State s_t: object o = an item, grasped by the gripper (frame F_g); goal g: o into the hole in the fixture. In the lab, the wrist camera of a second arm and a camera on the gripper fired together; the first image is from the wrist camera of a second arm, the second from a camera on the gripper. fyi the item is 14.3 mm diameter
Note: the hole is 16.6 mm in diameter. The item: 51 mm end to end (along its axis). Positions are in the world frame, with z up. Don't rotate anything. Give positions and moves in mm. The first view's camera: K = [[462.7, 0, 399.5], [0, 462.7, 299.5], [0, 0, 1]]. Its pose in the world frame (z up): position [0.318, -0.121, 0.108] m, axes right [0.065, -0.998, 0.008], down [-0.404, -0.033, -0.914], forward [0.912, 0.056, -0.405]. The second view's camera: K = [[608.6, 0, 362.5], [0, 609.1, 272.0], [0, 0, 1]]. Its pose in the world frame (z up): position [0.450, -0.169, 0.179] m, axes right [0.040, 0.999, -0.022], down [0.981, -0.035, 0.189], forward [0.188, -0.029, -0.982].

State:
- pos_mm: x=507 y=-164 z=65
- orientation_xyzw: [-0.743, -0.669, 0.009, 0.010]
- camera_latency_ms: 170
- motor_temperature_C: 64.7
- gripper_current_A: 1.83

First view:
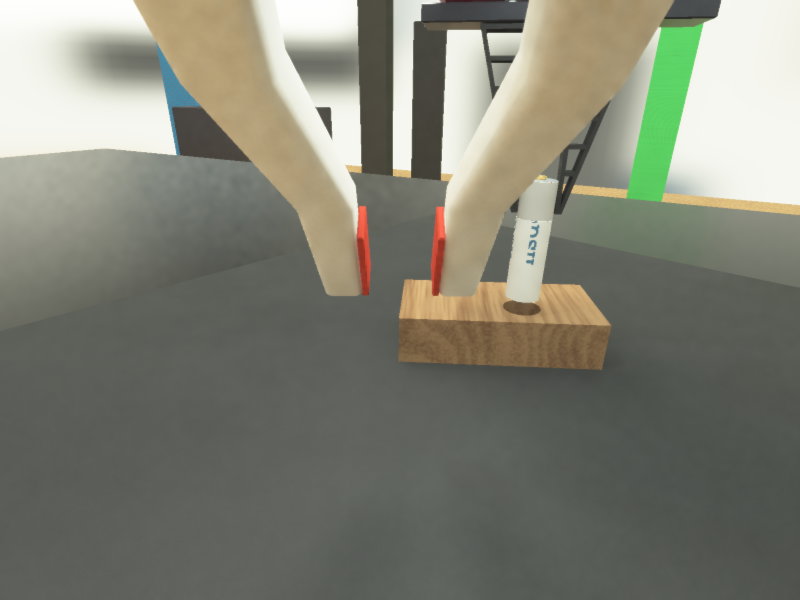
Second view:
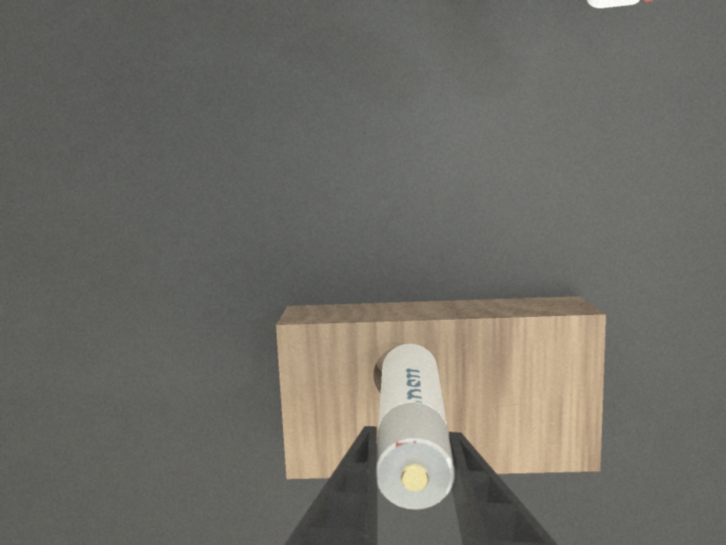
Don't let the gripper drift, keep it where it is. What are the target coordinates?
x=507 y=-164 z=65

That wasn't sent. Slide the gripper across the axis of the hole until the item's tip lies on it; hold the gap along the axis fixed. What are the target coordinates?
x=511 y=-165 z=65
